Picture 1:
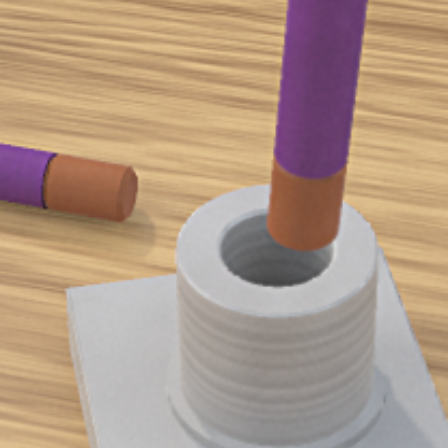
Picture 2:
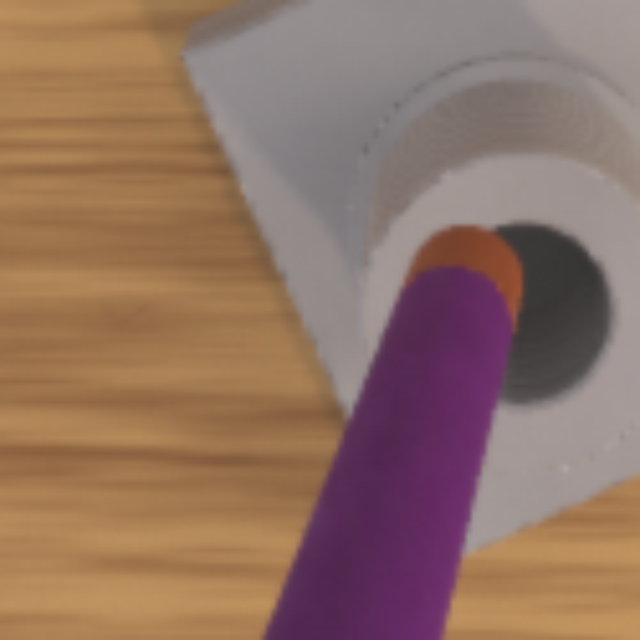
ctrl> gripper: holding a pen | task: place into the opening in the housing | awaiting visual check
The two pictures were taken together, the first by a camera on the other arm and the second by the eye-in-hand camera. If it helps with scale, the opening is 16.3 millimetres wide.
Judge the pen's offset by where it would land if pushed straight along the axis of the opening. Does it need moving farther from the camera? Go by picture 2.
Yes.

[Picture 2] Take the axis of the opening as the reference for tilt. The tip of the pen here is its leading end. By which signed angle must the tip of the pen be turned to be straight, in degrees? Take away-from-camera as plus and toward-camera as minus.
-4.1°

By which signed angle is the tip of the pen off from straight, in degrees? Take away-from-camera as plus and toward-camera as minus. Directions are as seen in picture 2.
+4.1°

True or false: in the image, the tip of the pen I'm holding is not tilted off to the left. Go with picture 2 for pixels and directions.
True

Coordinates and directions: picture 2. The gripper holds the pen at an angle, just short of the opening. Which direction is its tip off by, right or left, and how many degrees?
Right, 4.5 degrees
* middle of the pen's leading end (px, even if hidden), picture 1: (302, 230)
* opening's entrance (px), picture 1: (276, 246)
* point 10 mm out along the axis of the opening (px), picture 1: (277, 193)
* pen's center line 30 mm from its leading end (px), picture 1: (320, 68)
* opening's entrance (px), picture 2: (520, 315)
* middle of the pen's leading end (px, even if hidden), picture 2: (465, 280)
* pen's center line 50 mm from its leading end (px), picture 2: (407, 468)
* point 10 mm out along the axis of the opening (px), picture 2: (523, 354)
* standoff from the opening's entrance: 9.4 mm
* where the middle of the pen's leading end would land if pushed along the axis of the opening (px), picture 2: (465, 246)
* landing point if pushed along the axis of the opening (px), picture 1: (301, 280)

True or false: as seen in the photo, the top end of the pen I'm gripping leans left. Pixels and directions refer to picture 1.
False
